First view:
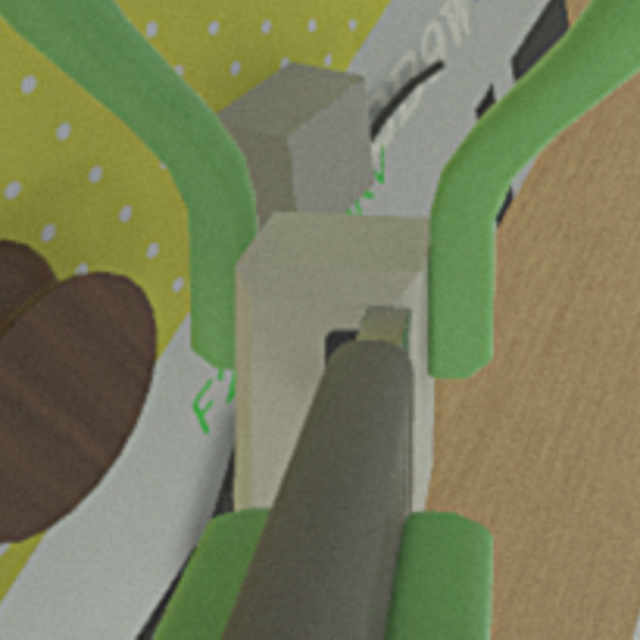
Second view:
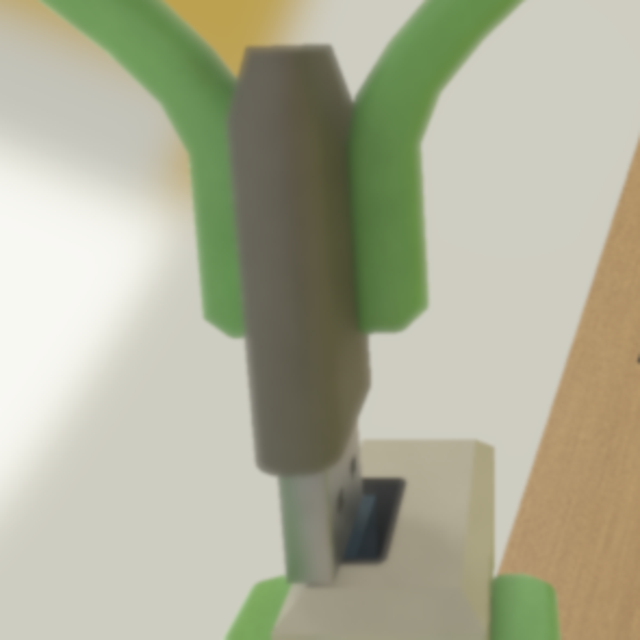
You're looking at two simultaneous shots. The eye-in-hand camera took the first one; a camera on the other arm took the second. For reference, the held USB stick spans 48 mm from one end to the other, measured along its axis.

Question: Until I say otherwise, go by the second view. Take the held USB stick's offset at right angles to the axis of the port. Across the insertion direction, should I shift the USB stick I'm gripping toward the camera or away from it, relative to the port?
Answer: I should shift it away from the camera.
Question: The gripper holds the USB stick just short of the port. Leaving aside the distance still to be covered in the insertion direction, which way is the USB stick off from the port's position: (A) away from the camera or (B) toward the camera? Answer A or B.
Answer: B
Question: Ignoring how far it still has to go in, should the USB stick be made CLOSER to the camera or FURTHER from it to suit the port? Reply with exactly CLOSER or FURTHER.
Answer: FURTHER
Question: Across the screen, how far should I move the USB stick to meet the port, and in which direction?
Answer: 4.0 mm to the right
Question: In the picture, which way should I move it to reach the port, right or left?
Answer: right
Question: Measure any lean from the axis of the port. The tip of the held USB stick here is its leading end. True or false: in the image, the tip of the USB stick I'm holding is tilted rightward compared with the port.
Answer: True
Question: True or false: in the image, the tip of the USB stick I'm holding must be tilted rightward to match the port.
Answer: False
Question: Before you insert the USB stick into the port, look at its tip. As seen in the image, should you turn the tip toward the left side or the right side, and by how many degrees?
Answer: The left side, 2.6 degrees
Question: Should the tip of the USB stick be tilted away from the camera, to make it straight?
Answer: No
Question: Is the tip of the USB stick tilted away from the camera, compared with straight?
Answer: Yes
